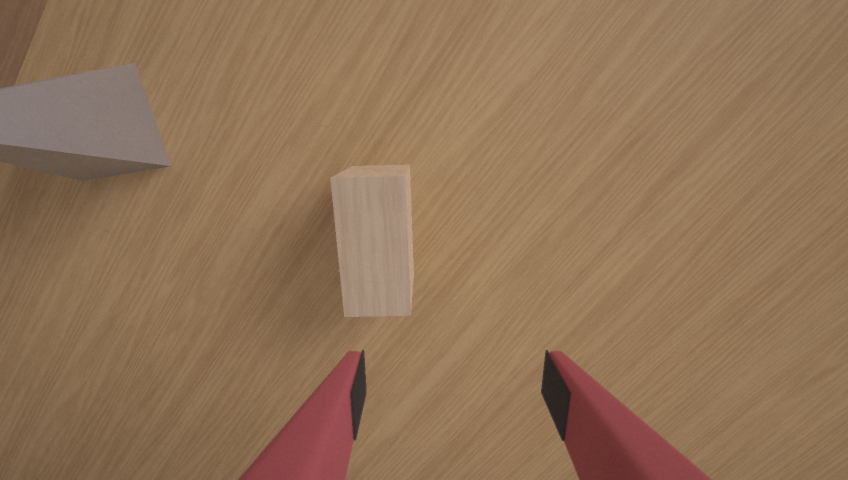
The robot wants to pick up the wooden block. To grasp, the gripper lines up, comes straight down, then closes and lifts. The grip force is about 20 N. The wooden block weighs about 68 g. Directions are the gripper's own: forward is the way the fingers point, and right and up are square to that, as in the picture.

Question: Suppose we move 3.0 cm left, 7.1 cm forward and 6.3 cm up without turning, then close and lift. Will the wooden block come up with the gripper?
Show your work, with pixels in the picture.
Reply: Open fingertips: (320, 170) and (449, 170)
Their height above the table: 3.0 cm
Way in: clear.
The fingers overlap it by 2.0 cm from their tips.
Width at the pads: 3.3 cm
Once gripped, the pads press on it head-on.
Weight: about 68 g
Center of mass: (379, 235), 3.2 cm horizontally from the middle of where it's gripped
The pads can hold that.
Answer: Yes

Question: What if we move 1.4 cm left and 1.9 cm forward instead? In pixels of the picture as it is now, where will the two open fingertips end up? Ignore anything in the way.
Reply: (339, 341) and (495, 341)

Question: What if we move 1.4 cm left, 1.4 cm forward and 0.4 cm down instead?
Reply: (336, 357) and (495, 357)

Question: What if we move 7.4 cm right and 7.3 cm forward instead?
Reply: (521, 286) and (638, 286)

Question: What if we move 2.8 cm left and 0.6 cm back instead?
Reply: (281, 381) and (465, 381)

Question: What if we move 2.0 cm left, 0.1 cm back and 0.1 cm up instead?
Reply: (309, 369) and (488, 369)
